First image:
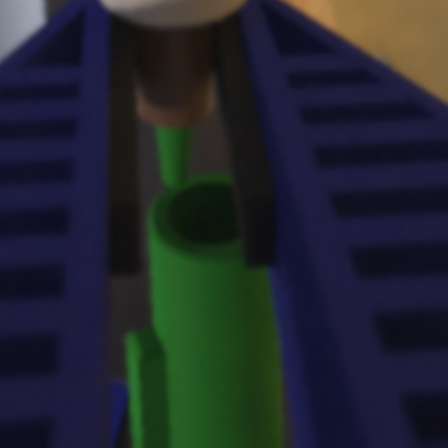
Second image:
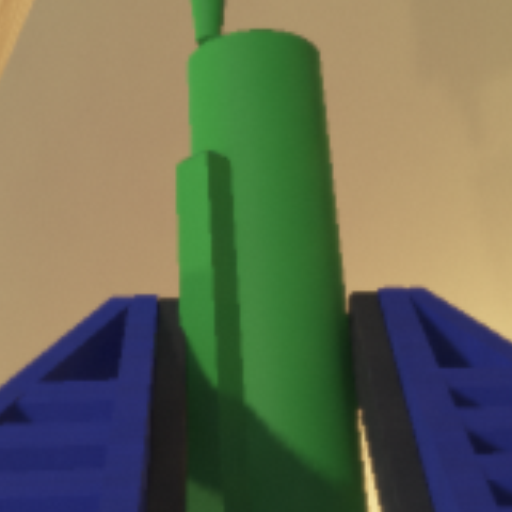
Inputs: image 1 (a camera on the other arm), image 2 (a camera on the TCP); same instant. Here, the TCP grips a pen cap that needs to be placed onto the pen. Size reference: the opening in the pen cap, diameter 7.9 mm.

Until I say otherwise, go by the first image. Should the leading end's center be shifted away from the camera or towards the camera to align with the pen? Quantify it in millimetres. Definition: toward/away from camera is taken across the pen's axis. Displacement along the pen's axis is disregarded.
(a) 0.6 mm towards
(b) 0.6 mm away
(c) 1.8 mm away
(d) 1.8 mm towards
c
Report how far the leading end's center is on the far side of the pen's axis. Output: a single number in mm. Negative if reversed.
-1.8
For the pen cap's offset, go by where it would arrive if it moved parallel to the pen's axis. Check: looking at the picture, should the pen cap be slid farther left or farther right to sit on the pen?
Farther left
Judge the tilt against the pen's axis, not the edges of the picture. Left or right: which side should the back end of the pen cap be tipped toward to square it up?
Left
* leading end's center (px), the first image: (211,212)
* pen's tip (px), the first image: (175,178)
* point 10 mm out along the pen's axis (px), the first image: (176,282)
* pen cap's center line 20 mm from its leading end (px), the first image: (220,417)
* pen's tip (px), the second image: (208,41)
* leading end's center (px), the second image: (253,58)
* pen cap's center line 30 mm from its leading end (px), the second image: (283,460)
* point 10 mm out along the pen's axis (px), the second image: (211,156)
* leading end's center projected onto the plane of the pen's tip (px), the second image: (252,38)
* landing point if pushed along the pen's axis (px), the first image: (211,192)
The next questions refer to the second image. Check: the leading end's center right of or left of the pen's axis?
right
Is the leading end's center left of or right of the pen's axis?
right
